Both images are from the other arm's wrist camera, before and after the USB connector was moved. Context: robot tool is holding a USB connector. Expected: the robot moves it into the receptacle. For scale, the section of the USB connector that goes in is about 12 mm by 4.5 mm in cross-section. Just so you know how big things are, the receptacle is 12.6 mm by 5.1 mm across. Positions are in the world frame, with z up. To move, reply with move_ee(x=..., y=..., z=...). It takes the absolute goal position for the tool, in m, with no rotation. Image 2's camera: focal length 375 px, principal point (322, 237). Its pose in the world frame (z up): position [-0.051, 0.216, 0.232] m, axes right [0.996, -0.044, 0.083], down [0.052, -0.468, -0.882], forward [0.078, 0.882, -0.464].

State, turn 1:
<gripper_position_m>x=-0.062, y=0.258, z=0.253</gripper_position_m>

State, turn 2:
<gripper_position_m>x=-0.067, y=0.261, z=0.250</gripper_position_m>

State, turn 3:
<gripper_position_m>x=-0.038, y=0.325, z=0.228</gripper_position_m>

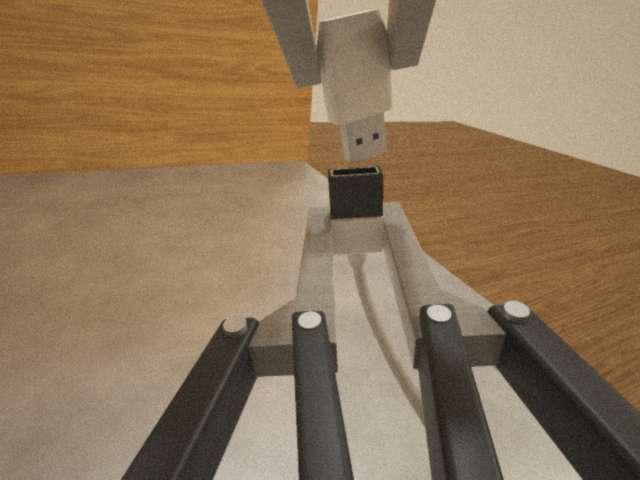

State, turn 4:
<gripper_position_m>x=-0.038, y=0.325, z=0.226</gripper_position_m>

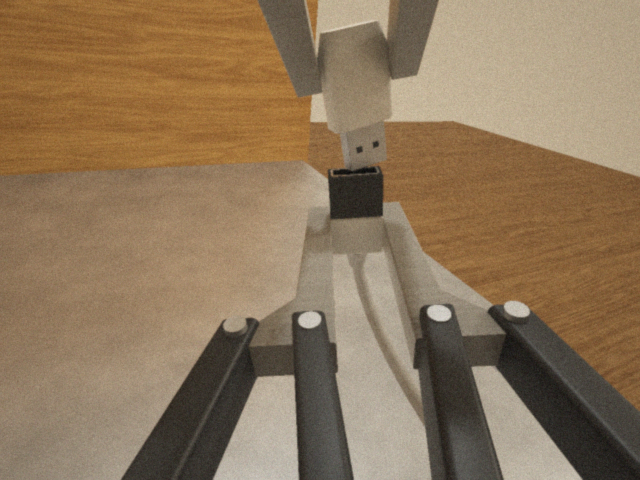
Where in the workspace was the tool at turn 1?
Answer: x=-0.062, y=0.258, z=0.253
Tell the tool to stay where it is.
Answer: move_ee(x=-0.038, y=0.325, z=0.226)
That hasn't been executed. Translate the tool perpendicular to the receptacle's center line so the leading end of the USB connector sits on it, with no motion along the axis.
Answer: move_ee(x=-0.042, y=0.322, z=0.225)
